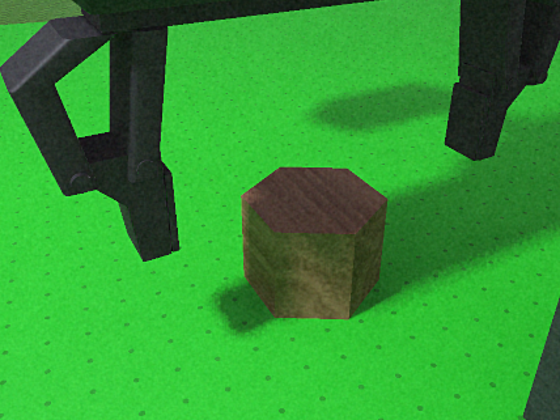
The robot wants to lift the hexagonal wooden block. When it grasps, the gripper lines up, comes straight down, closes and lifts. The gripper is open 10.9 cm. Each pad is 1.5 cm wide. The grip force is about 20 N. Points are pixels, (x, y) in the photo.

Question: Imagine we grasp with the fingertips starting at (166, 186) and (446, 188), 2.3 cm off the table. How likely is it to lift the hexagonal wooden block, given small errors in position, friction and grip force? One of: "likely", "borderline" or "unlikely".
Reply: borderline
